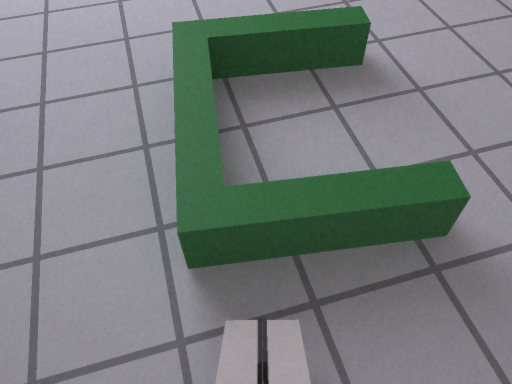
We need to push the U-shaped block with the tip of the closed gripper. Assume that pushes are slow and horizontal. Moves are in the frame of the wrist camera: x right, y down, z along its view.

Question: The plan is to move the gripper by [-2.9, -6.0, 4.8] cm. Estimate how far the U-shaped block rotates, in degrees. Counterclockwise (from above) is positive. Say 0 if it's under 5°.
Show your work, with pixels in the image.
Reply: The push goes from [262, 333] to [199, 171].
In the image, it goes mostly up.
The center of mass is at [260, 117]. Projected to the push's height, it's at [260, 122].
The push's line passes left of the center of mass.
Pushing up, left of the center of mass, turns it clockwise.
Answer: -14

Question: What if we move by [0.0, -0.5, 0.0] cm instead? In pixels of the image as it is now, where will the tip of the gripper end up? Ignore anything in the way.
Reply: [262, 318]
